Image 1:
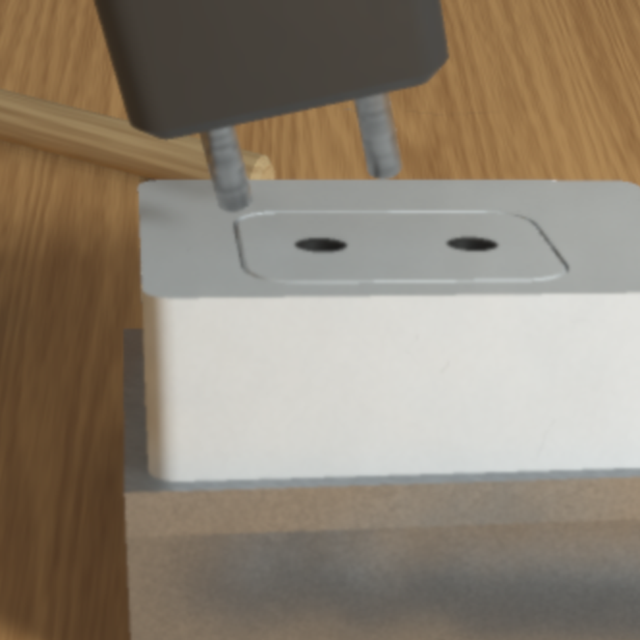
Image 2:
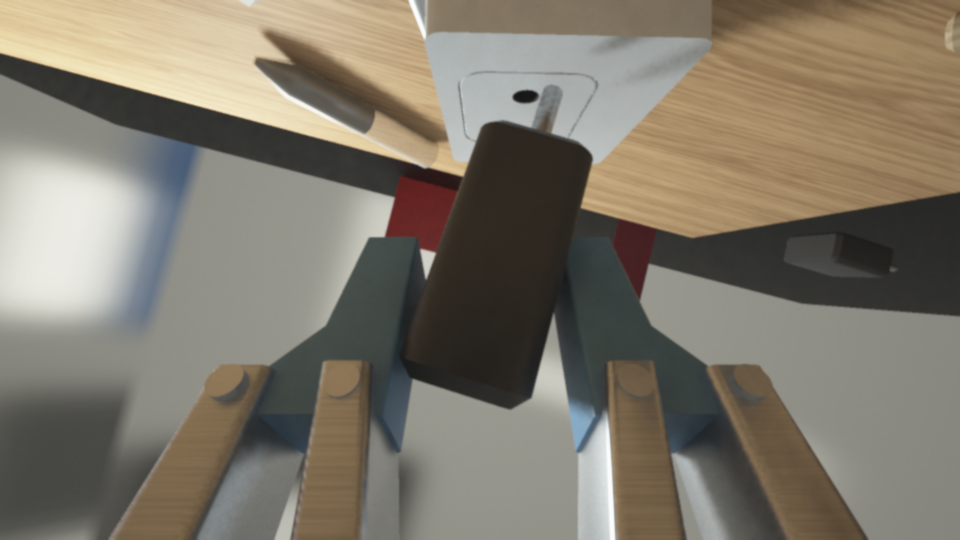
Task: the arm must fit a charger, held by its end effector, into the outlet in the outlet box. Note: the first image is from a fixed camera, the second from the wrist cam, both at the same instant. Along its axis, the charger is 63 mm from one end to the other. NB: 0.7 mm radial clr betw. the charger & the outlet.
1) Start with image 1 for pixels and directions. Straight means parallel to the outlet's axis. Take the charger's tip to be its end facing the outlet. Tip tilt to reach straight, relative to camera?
18° toward the camera.
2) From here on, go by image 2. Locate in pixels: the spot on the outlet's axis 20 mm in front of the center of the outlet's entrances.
[520, 189]
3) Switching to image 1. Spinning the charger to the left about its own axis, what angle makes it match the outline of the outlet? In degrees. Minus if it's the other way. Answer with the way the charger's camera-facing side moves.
1
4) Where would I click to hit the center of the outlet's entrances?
[397, 244]
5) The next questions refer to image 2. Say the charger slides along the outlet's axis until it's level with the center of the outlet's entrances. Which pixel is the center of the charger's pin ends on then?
[545, 95]
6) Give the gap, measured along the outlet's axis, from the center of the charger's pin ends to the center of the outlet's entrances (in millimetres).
5.9 mm
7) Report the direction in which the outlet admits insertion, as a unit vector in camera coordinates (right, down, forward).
[0.02, -1.00, 0.03]
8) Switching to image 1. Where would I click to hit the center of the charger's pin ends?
[311, 188]
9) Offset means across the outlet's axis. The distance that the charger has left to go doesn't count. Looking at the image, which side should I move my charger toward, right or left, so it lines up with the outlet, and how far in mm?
Right, 10.8 mm
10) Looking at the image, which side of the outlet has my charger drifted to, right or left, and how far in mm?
Left, 10.8 mm
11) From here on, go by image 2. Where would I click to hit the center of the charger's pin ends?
[545, 120]
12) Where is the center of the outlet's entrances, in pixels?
[521, 115]
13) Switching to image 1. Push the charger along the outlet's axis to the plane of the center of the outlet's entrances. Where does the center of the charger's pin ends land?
[311, 234]
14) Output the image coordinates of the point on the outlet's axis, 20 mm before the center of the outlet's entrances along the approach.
[401, 82]
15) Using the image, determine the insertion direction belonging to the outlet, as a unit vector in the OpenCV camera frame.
[-0.05, 0.91, 0.41]
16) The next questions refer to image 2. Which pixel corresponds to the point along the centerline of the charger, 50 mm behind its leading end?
[483, 322]
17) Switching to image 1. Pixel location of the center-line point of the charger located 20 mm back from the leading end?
[278, 42]
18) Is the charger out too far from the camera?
Yes
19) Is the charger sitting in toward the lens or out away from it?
out
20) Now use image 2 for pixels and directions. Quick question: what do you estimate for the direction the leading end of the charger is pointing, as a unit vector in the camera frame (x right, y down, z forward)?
[0.29, -0.92, 0.25]
